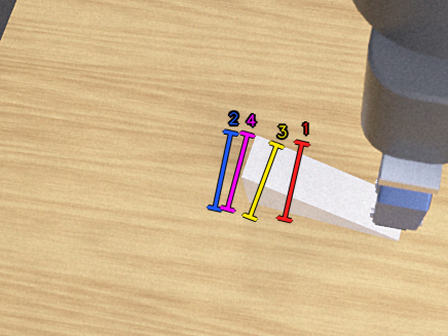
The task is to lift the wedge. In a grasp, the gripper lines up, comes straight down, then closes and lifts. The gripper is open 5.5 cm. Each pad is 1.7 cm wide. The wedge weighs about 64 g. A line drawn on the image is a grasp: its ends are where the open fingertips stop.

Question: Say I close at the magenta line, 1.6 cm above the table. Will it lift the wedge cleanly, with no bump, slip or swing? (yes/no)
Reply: no
